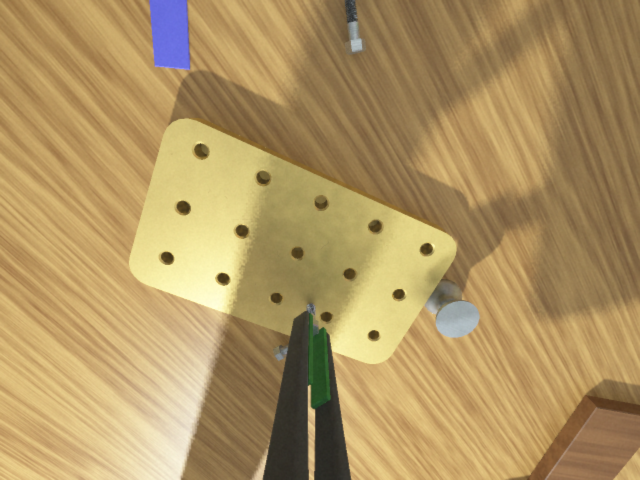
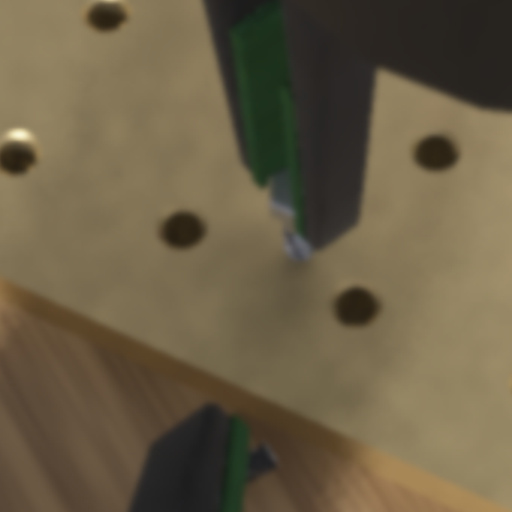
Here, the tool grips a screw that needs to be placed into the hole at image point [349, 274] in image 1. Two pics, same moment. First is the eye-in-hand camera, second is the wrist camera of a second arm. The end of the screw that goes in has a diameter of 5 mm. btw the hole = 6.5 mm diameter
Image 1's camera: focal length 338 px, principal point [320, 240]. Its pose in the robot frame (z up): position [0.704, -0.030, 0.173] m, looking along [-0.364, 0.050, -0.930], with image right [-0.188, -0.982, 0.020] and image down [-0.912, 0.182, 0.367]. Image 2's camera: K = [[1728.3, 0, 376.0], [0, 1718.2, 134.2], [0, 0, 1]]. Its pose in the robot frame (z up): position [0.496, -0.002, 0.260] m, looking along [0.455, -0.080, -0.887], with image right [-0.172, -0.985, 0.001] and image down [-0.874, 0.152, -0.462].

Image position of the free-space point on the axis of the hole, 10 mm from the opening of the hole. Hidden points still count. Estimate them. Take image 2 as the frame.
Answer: [437, 120]
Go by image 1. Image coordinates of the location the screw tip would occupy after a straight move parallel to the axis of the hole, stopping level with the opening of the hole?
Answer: [310, 304]
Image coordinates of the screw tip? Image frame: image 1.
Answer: [310, 307]
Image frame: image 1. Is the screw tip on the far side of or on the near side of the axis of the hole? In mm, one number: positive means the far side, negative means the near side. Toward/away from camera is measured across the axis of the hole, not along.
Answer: 16.3
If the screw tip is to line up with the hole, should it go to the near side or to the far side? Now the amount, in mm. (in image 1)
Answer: 16.3 mm to the near side
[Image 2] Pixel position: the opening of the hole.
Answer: [435, 149]
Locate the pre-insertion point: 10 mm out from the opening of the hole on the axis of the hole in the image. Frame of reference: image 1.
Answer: [351, 284]
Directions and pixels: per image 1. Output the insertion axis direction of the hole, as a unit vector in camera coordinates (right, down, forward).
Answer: [-0.02, -0.37, 0.93]
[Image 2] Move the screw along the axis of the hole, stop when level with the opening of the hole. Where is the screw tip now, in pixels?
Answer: [301, 251]
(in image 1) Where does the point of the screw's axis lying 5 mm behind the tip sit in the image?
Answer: [310, 312]
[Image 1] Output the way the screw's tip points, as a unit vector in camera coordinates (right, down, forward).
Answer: [-0.02, -0.37, 0.93]
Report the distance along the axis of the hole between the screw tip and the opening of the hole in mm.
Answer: 2.2 mm
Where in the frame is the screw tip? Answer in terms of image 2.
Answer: [300, 246]
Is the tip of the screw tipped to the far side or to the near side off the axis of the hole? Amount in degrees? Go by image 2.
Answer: Hard to tell from this view: probably between 29.0° to the near side and 20.0° to the far side. I'd look again from closer, or from another side.
